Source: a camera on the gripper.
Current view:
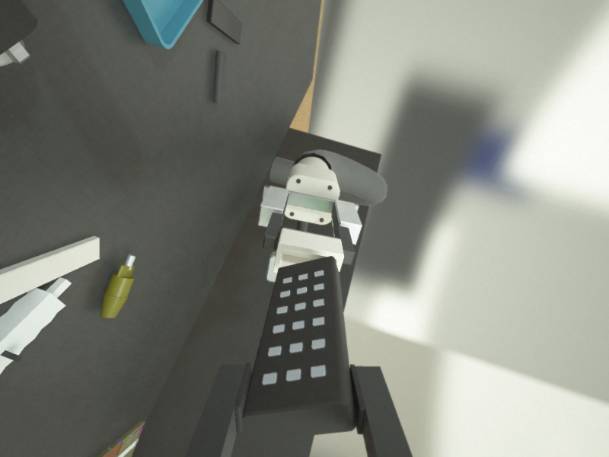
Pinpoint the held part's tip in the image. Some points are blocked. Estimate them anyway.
x=308, y=271
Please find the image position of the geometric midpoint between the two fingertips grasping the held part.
x=300, y=374
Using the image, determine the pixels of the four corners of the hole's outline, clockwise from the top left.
x=282, y=248, x=338, y=258, x=331, y=279, x=278, y=269
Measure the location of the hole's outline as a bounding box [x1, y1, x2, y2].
[278, 248, 338, 279]
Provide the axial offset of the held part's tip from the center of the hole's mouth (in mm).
14.5 mm
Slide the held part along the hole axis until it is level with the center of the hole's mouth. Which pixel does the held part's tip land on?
x=309, y=259
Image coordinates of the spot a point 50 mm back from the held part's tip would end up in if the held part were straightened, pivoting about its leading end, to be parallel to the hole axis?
x=306, y=333
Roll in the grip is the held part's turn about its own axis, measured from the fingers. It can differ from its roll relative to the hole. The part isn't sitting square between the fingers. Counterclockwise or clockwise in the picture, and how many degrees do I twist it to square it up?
Clockwise, 18°
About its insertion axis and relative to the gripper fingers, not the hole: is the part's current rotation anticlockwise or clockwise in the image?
anticlockwise
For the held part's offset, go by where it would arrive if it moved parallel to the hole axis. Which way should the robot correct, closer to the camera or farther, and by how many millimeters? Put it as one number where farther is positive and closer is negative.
+3.8 mm
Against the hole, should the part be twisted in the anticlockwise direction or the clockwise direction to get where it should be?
clockwise
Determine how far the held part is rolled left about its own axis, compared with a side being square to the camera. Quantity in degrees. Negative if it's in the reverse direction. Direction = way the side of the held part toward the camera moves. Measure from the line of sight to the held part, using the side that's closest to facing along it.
20
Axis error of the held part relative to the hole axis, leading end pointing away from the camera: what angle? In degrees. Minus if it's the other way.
0
